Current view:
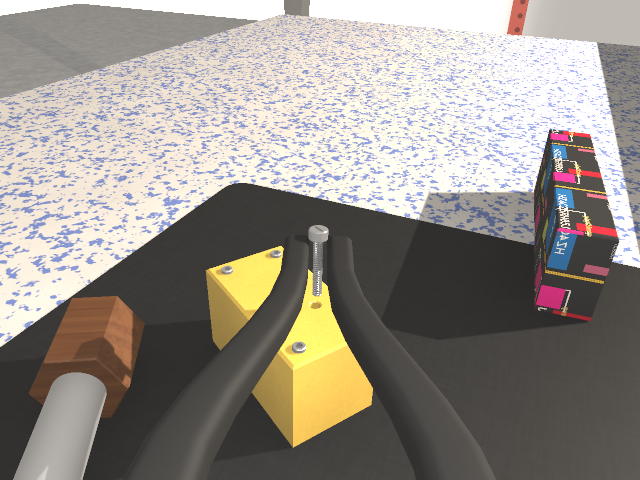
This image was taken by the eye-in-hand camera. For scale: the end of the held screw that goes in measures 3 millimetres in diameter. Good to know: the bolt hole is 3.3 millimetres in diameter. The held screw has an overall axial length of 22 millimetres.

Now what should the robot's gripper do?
Swing the held screw's back end 4° toward the viewer, pivoting on its leading end. Shift the held screw 1 mm away from the viewer. Then guide it straight in.
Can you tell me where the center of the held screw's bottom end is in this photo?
(316, 294)
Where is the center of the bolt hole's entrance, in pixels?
(315, 304)
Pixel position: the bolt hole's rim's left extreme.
(309, 304)
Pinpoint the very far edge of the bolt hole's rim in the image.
(315, 301)
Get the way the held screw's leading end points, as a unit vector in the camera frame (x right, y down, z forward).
[-0.02, 0.89, 0.45]
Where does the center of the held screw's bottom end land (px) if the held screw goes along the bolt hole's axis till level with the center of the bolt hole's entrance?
(316, 306)
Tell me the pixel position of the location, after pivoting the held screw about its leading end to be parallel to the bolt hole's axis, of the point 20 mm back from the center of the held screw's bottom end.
(318, 238)
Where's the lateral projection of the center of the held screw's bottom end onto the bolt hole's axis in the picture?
(315, 292)
